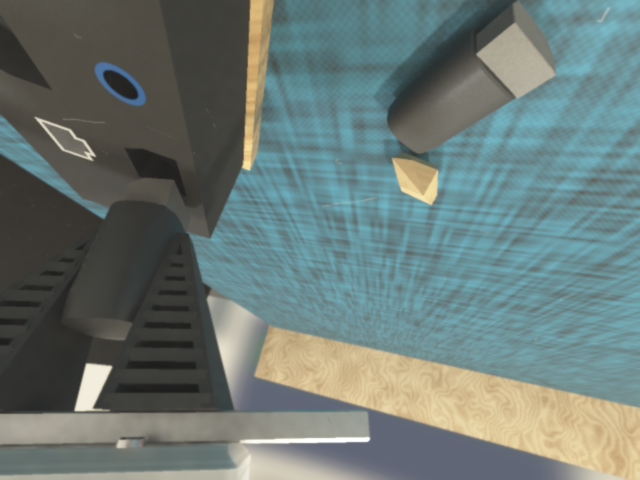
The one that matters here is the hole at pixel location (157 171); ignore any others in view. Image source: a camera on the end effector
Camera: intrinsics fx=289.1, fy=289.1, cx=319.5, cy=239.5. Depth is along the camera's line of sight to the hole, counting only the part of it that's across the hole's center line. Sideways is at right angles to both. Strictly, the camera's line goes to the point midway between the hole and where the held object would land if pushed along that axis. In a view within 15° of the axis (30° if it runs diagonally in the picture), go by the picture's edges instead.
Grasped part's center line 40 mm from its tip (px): (117, 314)
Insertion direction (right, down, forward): [0.23, -0.88, 0.42]
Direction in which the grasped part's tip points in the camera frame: [-0.01, -0.85, 0.53]
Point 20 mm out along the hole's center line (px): (124, 226)
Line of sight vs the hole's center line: 65°
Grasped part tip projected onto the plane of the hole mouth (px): (166, 188)
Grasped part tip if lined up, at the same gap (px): (151, 182)
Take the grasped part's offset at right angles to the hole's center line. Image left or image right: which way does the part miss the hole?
Image right
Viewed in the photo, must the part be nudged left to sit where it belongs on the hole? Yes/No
Yes
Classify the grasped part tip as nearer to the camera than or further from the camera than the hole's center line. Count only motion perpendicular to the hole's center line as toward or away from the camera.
Further
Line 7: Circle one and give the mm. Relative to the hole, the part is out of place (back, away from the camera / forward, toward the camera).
Back, away from the camera, 8.9 mm
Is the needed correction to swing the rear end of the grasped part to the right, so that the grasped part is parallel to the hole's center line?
No
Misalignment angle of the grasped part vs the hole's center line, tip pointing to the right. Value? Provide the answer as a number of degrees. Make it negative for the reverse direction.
-6
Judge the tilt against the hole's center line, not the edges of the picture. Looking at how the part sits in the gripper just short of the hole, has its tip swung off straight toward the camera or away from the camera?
Its tip has swung 14° away from the camera.
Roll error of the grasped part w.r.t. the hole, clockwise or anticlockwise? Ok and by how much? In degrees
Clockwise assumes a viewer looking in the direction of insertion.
Anticlockwise, 9°
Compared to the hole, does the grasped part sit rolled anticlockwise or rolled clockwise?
Anticlockwise
